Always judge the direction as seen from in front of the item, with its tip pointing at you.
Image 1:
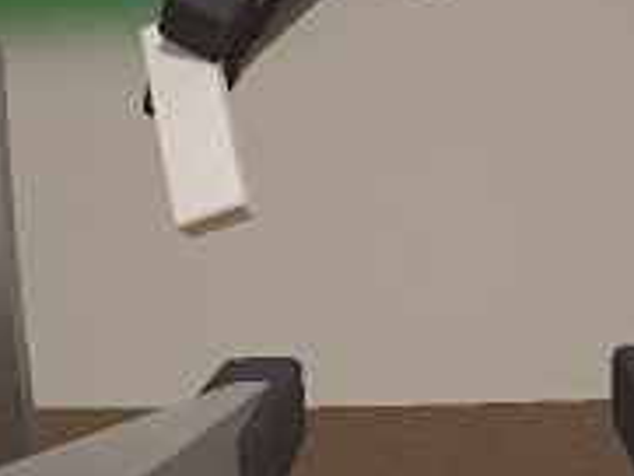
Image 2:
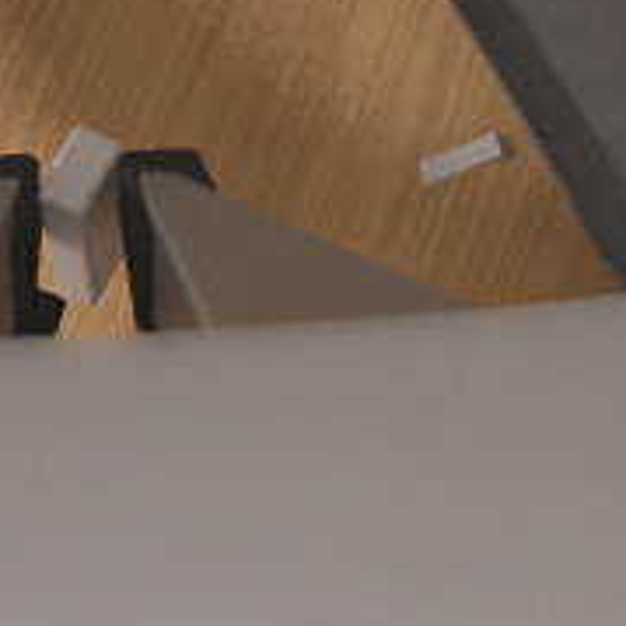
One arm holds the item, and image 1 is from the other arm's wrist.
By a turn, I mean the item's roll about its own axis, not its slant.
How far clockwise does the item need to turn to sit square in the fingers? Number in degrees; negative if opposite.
30

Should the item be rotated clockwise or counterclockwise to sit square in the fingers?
Clockwise
